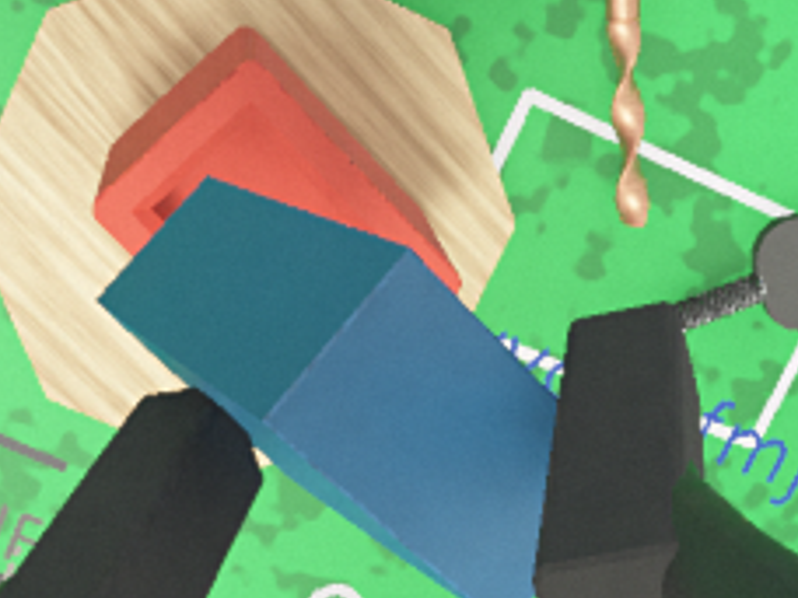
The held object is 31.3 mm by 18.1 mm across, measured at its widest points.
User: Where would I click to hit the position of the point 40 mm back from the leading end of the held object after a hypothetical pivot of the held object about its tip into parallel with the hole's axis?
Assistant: (264, 484)

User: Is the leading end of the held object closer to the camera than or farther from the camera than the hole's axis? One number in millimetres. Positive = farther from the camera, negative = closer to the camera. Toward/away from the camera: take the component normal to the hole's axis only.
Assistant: -4.2

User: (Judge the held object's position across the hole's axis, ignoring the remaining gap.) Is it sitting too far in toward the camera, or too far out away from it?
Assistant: Too far in toward the camera

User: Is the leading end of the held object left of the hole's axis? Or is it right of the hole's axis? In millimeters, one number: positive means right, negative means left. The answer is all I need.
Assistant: -5.3

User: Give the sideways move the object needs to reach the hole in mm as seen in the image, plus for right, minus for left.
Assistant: +5.3 mm

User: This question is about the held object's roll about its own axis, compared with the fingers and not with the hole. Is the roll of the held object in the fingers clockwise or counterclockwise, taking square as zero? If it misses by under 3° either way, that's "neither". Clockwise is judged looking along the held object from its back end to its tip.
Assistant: counterclockwise

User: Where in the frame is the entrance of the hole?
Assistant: (278, 249)

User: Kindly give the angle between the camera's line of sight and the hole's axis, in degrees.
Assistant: 16.0°

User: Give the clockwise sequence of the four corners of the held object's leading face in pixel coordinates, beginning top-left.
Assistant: (206, 174), (389, 358), (289, 477), (93, 299)

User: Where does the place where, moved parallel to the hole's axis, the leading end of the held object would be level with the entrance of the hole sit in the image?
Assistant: (237, 225)

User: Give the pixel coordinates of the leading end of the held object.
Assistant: (247, 331)

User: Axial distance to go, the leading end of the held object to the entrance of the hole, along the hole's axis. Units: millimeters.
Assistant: 45.4 mm

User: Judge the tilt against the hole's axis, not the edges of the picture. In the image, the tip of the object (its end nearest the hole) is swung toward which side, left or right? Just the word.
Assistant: left

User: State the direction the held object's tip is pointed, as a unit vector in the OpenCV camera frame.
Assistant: [-0.60, -0.03, 0.80]

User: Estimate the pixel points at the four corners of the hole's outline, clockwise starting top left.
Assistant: (150, 212), (249, 120), (405, 283), (308, 371)

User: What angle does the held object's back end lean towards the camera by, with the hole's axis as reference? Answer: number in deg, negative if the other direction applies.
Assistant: 3.0

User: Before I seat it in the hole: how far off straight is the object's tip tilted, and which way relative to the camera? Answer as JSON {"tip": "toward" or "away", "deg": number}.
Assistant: {"tip": "away", "deg": 3.0}
